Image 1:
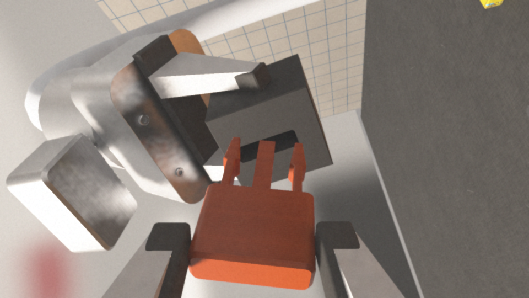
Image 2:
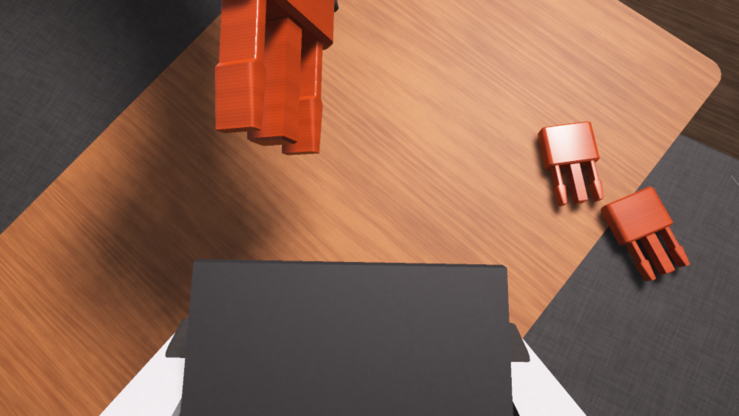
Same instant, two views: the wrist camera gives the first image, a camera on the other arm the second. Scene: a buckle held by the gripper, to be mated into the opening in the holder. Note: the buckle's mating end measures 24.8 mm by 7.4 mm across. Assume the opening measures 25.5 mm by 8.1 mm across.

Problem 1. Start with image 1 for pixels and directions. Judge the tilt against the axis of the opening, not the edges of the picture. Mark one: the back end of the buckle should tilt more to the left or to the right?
right
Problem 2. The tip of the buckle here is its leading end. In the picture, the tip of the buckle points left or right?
right
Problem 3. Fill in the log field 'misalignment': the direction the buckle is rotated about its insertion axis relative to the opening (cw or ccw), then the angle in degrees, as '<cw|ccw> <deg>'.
cw 24
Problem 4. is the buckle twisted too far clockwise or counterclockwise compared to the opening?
clockwise
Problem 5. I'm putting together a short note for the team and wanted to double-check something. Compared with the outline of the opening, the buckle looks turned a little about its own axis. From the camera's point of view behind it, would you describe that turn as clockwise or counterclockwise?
Clockwise
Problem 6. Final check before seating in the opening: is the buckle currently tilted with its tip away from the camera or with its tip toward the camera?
It is tilted with its tip 2° toward the camera.
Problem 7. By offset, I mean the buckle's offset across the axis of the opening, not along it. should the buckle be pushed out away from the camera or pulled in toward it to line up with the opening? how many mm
pushed out away from the camera, 15.6 mm
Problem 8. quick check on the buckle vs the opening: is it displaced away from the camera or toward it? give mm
toward the camera, 15.6 mm
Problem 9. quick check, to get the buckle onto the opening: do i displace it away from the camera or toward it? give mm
away from the camera, 15.6 mm
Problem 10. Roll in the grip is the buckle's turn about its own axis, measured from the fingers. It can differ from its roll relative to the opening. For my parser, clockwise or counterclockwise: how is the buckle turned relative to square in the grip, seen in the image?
clockwise
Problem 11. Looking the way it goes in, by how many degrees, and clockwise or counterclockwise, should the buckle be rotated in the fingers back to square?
It should be rotated 2° counterclockwise back to square.
